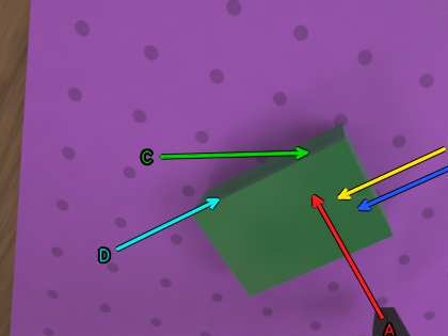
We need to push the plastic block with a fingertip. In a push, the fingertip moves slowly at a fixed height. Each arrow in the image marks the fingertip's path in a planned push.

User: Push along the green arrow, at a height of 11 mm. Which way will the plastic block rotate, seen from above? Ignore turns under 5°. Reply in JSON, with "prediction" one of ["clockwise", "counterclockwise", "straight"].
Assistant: {"prediction": "clockwise"}
